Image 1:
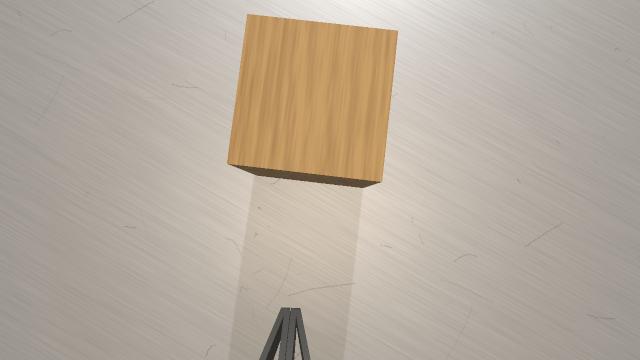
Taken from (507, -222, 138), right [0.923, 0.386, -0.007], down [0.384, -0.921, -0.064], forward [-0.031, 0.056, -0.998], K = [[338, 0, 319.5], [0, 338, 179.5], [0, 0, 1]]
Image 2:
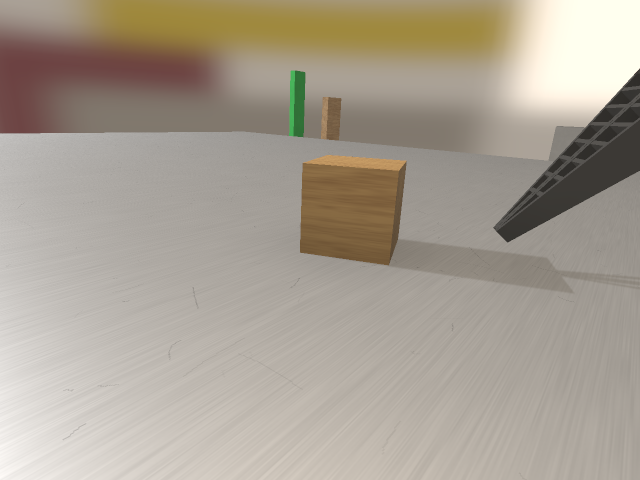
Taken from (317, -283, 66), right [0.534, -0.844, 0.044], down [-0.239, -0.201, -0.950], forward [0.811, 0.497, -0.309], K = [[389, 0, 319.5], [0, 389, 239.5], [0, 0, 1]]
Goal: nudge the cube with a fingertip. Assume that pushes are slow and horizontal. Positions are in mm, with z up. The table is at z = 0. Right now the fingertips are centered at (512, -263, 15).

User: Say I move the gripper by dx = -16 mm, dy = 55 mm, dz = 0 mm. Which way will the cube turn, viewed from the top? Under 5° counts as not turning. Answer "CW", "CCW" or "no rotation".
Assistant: no rotation

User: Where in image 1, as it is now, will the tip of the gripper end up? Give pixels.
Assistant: (309, 154)

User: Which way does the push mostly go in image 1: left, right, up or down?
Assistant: up
